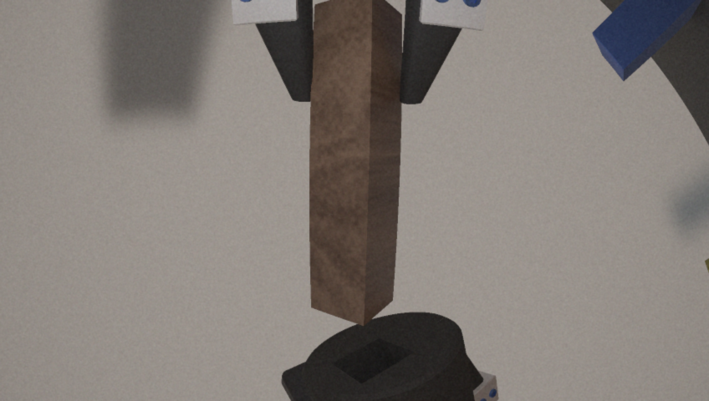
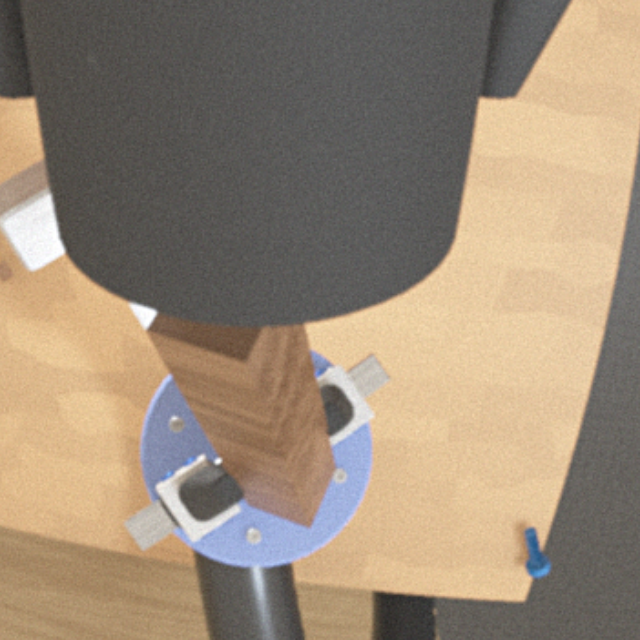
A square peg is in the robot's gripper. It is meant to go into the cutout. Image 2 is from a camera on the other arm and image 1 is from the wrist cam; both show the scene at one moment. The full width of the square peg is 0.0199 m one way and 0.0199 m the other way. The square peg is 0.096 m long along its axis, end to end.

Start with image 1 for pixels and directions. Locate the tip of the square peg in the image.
(353, 304)
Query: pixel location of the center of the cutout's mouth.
(371, 356)
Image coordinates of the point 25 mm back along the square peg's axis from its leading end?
(354, 233)
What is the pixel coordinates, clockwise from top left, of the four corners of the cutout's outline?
(330, 361), (378, 336), (414, 350), (361, 382)
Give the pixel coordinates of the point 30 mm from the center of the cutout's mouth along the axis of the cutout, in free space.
(347, 280)
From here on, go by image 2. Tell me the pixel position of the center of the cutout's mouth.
(217, 193)
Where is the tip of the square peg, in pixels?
(219, 299)
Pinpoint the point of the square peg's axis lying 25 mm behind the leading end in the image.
(246, 369)
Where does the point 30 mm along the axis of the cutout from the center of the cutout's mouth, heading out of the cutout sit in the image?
(223, 336)
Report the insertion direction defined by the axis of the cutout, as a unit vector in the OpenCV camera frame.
[0.00, -0.79, -0.61]
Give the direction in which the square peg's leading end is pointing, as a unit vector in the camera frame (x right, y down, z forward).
[-0.18, -0.58, -0.80]
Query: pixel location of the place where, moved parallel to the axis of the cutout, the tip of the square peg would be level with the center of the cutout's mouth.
(214, 193)
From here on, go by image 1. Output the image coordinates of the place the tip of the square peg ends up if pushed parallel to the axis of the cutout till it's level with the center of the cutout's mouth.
(369, 357)
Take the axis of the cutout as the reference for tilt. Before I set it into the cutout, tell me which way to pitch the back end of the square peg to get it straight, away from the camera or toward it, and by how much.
Away from the camera by 11°
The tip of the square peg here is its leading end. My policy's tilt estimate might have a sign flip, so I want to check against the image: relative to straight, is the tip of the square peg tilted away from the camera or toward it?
The tip is tilted away from the camera.
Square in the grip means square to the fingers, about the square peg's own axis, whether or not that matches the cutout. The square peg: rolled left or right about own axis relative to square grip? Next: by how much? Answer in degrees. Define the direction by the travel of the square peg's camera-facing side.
Left, 32°
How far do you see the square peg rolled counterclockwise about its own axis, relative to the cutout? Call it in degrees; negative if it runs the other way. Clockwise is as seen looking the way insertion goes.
26
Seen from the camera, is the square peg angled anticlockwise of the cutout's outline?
Yes
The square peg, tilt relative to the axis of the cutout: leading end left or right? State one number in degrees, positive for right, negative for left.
-16
